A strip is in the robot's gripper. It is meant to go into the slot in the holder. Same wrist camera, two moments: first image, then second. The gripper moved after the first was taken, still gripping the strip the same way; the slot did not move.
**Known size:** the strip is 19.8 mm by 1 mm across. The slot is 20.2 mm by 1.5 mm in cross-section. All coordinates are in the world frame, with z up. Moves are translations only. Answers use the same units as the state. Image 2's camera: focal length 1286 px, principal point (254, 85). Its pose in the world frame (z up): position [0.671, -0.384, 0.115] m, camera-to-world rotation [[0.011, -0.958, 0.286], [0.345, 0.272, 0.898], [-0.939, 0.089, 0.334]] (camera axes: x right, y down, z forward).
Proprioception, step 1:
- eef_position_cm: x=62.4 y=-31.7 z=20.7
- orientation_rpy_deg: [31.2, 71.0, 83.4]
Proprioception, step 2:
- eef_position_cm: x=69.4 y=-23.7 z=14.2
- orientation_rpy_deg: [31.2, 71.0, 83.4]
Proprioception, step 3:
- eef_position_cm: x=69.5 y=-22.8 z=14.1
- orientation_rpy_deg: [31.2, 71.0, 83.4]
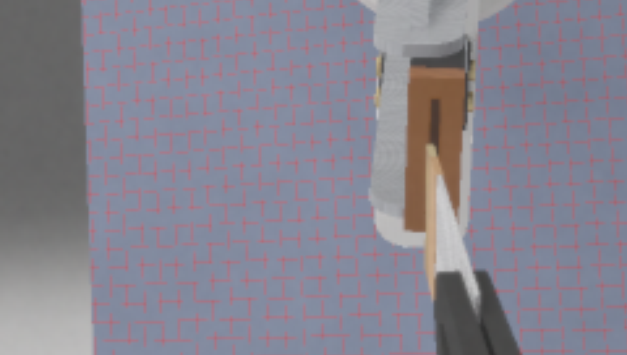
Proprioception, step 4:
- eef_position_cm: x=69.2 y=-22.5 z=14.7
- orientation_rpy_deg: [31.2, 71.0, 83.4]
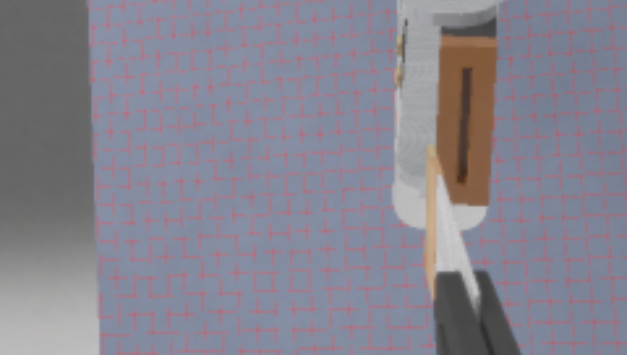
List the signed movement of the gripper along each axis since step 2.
x=-0.2 y=1.2 z=0.5
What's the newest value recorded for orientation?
[31.2, 71.0, 83.4]
